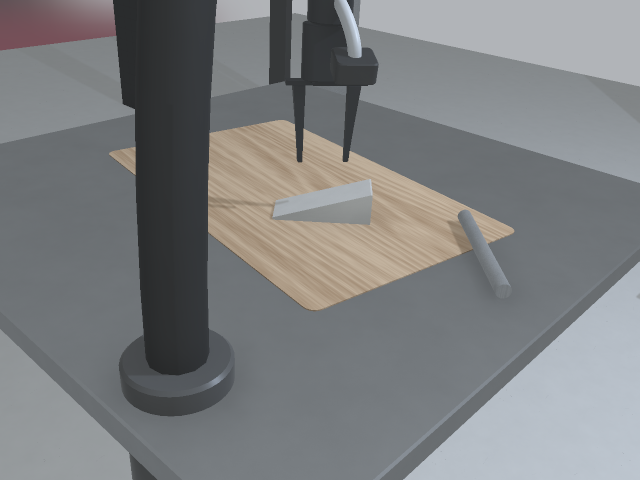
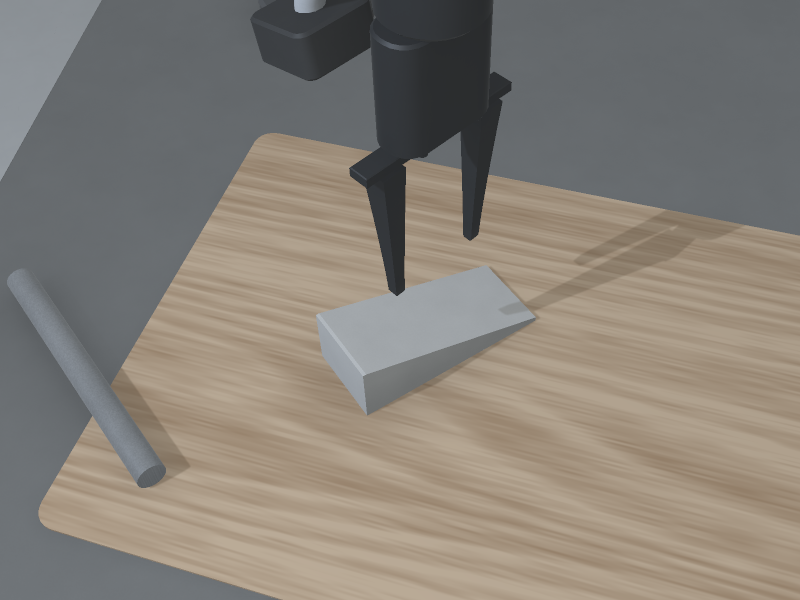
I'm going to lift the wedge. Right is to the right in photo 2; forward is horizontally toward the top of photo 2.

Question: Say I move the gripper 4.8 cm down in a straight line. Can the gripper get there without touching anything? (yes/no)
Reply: no
